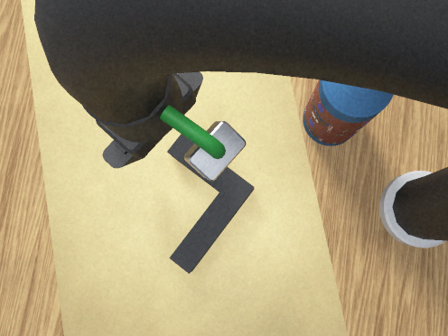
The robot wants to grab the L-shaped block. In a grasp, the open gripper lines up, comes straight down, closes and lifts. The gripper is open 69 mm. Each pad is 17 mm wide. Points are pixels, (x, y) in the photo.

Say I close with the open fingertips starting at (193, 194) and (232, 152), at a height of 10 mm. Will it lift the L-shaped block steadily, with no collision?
Yes.
